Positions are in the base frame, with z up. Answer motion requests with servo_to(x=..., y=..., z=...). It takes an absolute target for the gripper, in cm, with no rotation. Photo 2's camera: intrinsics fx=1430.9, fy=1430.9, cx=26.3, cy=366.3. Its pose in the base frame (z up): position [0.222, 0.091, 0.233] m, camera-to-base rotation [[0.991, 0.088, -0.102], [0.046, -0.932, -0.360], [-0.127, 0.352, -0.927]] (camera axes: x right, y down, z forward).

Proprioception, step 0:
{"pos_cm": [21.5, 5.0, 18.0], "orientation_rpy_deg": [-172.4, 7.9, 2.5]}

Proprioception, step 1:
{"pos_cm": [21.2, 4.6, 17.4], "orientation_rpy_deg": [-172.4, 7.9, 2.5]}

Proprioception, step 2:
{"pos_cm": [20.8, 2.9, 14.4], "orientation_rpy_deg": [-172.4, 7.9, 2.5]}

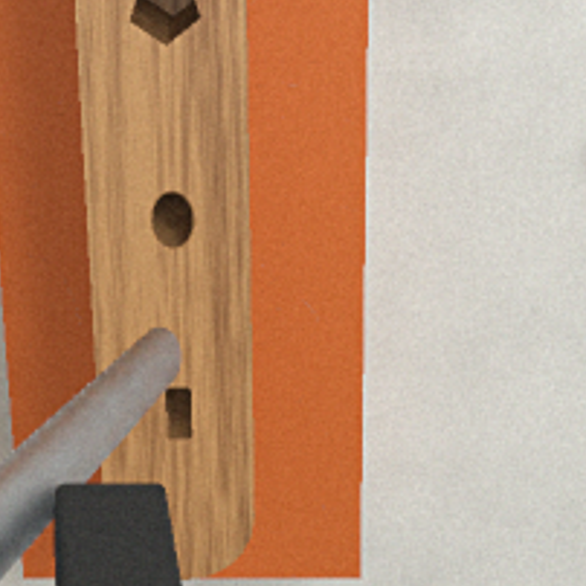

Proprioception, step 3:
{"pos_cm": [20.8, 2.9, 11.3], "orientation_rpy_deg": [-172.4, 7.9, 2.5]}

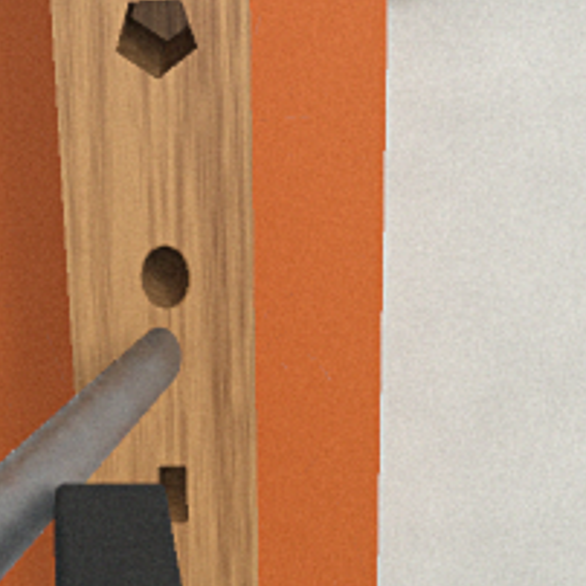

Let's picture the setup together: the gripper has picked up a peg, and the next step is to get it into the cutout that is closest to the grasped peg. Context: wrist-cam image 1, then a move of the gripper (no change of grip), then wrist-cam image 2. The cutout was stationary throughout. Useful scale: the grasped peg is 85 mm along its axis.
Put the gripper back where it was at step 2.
servo_to(x=20.8, y=2.9, z=14.4)
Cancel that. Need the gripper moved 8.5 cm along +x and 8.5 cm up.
servo_to(x=29.3, y=2.9, z=19.8)
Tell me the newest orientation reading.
[-172.4, 7.9, 2.5]
